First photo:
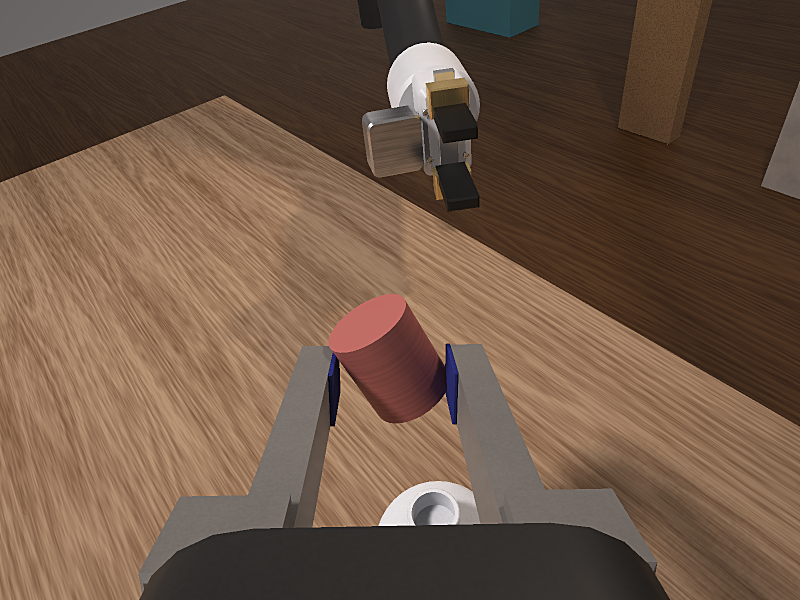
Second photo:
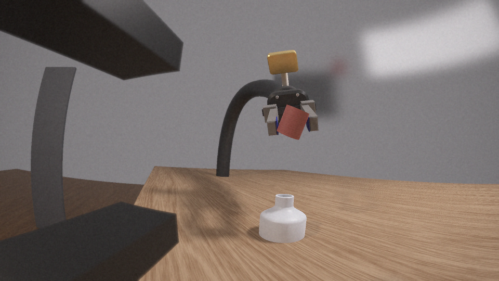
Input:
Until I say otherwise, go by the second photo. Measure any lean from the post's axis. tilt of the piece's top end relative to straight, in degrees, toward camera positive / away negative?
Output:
+14°
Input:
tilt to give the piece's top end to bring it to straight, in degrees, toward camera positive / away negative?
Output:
-14°
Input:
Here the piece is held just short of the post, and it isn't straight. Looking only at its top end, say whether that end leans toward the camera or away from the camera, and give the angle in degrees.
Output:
Toward the camera, 14°
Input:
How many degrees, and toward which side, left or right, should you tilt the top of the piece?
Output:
21 degrees, left
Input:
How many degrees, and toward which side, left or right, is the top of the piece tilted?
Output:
21 degrees, right
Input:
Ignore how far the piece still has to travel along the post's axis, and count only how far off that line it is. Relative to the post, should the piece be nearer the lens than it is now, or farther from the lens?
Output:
Farther
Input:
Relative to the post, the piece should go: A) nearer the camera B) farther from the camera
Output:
B
